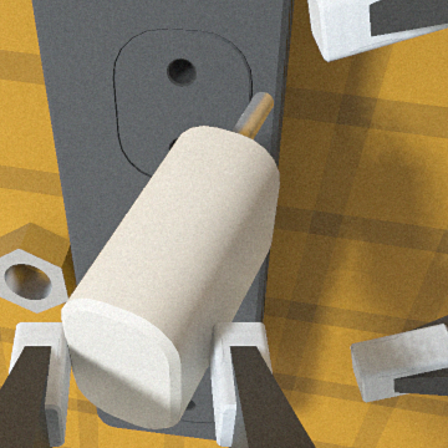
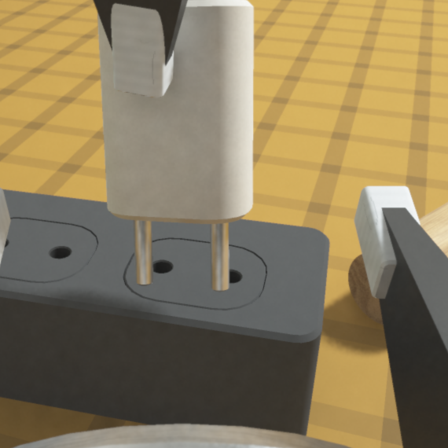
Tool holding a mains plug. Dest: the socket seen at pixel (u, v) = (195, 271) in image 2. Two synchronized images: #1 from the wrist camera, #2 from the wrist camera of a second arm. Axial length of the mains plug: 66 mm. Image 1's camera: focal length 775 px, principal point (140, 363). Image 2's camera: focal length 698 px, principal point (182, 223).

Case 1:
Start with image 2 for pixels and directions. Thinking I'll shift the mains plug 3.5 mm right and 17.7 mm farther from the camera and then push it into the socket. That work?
No. Tilt the mains plug's back end 16° closer to the camera, pivoting on its tip. Roll it 3° counterclockwise, as seen from its back end. Then make that move, and guide it straight in.
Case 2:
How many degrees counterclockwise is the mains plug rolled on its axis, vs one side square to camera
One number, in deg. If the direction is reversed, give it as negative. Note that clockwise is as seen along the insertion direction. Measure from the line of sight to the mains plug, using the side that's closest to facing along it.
-16
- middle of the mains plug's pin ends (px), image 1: (260, 137)
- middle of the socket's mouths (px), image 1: (182, 112)
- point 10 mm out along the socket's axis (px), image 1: (174, 138)
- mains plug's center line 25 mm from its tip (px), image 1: (213, 216)
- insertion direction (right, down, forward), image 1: [0.19, -0.75, 0.63]
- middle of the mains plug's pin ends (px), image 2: (181, 286)
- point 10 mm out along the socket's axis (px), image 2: (196, 240)
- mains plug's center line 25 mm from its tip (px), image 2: (179, 185)
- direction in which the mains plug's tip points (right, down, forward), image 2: [0.02, 0.96, 0.26]
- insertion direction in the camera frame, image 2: [-0.01, 0.85, 0.52]
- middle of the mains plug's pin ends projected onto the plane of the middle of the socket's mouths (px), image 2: (181, 312)
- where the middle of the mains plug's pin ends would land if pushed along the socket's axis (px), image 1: (264, 116)
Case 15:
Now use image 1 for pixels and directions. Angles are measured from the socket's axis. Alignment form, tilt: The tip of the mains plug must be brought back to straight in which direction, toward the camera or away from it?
The tip must be brought back 8° away from the camera.
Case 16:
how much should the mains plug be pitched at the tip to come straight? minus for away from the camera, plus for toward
-8°
